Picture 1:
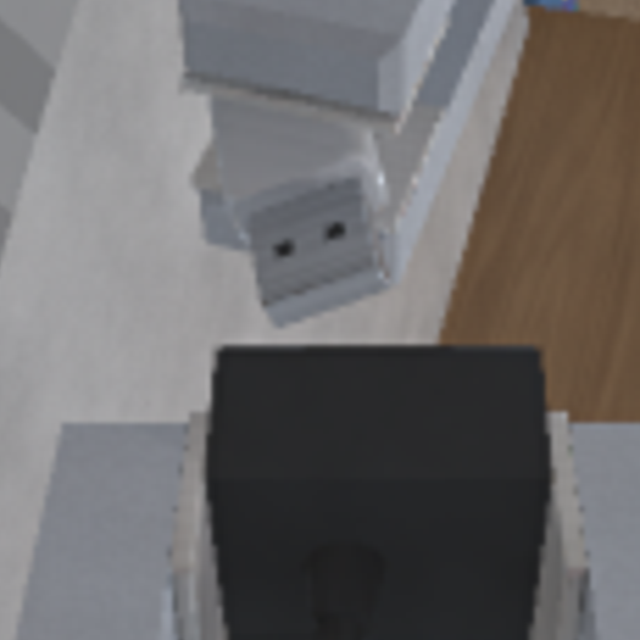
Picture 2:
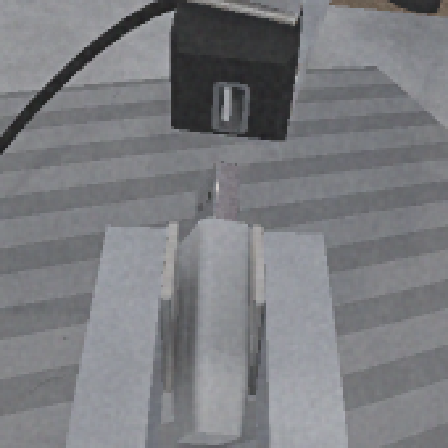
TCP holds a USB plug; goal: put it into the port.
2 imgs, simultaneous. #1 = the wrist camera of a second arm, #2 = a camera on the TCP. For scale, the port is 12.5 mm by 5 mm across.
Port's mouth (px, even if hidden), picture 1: (347, 417)
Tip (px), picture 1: (326, 297)
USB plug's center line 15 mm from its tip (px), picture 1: (303, 186)
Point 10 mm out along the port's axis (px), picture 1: (348, 336)
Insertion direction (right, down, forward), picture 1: [0.00, 0.79, -0.61]
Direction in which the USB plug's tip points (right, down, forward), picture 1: [0.17, 0.83, -0.53]
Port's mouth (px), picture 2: (230, 108)
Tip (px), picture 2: (217, 176)
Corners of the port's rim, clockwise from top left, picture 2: (219, 85), (245, 88), (241, 130), (217, 127)
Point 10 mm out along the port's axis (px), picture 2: (225, 146)
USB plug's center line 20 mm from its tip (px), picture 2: (213, 276)
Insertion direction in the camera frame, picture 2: [0.12, -0.85, 0.51]
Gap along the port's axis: 15.8 mm
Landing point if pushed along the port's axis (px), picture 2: (226, 115)
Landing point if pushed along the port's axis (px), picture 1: (322, 423)
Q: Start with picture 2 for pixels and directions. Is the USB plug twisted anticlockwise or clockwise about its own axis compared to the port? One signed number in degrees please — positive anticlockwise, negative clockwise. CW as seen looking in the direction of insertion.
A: -18.6
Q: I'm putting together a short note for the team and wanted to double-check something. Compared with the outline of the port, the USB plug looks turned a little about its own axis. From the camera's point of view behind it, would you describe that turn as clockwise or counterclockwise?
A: Clockwise
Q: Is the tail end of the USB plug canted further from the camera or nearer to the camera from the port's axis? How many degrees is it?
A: 9.7° further
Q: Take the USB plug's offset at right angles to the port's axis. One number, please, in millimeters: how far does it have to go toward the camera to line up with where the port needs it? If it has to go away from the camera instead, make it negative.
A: +2.3 mm
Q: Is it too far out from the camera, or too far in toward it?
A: Too far out from the camera, 2.3 mm.
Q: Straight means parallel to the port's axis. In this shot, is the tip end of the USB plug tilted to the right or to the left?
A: It's tilted to the left.
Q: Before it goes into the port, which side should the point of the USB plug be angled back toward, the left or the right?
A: It should be angled back toward the right.
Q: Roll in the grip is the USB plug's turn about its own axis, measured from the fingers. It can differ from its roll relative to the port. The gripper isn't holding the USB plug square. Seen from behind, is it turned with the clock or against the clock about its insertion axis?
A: It's turned with the clock.
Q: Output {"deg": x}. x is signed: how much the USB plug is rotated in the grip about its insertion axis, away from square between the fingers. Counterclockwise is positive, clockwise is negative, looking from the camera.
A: {"deg": -18.6}
